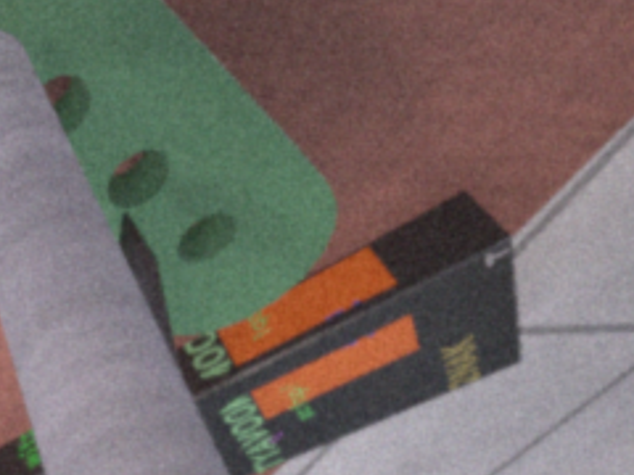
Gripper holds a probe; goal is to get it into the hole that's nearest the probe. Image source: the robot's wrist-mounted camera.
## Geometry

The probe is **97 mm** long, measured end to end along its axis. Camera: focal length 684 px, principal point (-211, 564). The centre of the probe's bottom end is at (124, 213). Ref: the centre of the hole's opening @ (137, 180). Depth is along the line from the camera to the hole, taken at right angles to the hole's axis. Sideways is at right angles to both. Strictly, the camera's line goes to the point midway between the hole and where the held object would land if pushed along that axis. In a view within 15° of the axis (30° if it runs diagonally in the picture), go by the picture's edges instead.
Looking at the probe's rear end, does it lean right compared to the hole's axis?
No
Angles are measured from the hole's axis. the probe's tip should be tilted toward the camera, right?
no
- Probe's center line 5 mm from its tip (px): (132, 251)
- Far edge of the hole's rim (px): (148, 200)
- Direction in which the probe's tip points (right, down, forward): [-0.14, -0.98, 0.10]
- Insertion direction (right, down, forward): [-0.03, -0.84, 0.54]
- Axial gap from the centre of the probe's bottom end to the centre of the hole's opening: 0.7 cm
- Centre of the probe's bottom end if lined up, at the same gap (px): (155, 210)
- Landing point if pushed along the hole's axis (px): (109, 182)
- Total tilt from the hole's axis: 27.4°
